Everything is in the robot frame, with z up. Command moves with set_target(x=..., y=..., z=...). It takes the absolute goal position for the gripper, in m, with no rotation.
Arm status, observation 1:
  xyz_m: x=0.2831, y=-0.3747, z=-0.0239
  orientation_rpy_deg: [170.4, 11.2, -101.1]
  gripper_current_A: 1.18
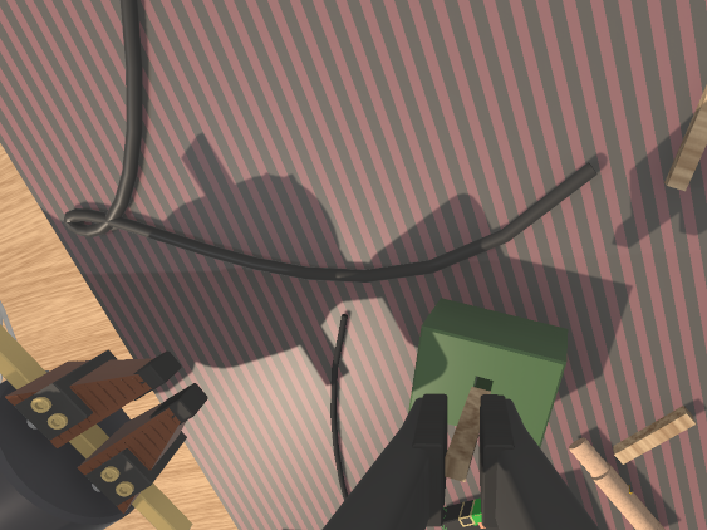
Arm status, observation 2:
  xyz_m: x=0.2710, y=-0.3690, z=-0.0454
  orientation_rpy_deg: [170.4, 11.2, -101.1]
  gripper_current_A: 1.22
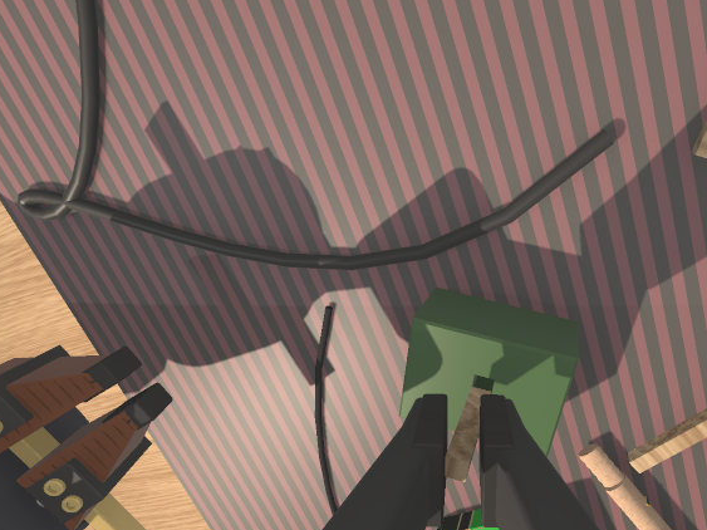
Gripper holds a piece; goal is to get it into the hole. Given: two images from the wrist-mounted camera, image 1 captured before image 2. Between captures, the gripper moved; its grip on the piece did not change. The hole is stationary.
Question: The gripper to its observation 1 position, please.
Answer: set_target(x=0.2831, y=-0.3747, z=-0.0239)
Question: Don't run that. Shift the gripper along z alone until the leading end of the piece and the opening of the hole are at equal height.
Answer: set_target(x=0.2710, y=-0.3690, z=-0.0533)
